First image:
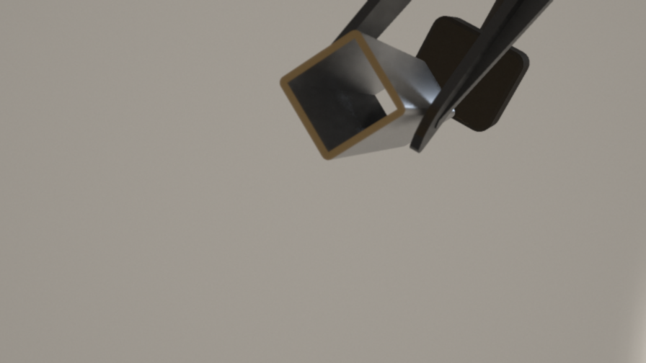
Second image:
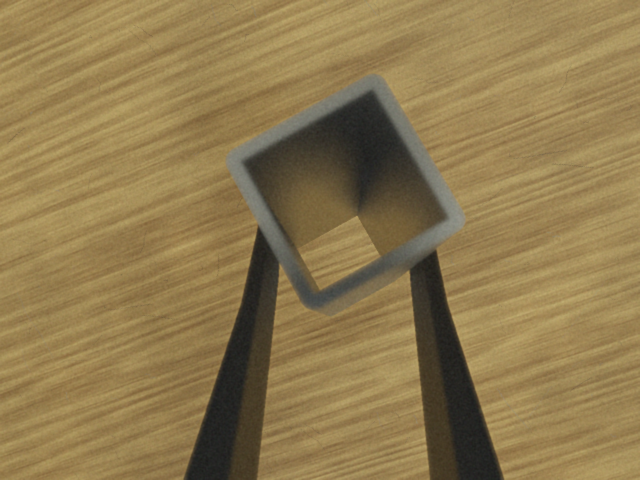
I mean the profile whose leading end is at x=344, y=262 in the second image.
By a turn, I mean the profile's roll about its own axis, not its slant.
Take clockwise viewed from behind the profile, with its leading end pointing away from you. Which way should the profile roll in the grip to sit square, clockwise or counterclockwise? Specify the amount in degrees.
Clockwise, 30°
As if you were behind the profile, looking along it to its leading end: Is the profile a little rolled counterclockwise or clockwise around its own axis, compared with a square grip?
Counterclockwise
